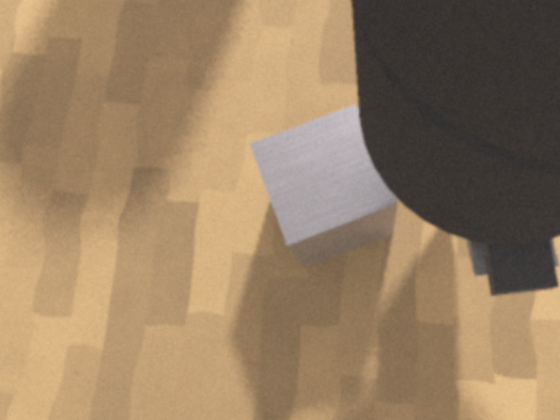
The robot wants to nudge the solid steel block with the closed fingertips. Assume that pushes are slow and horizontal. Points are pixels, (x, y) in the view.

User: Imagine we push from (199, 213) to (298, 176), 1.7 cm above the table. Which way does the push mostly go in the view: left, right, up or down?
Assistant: right

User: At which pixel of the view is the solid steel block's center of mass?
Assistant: (328, 193)

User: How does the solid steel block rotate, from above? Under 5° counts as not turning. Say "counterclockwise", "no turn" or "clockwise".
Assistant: clockwise
